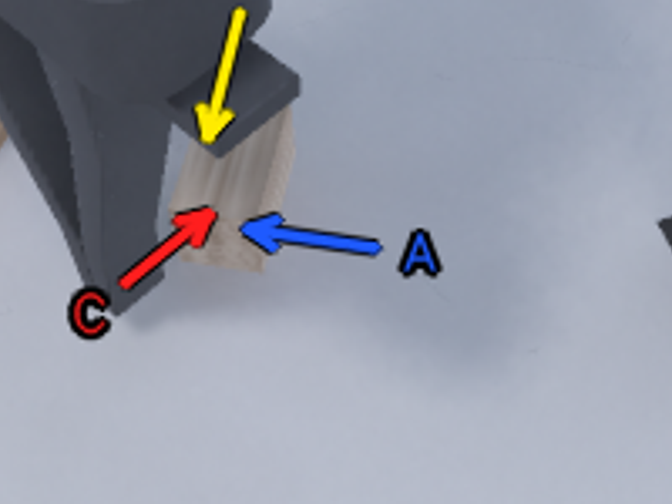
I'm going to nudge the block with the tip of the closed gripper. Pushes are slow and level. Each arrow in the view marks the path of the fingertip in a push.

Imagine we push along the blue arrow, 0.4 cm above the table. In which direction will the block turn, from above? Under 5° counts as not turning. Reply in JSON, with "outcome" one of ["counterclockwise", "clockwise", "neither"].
{"outcome": "clockwise"}
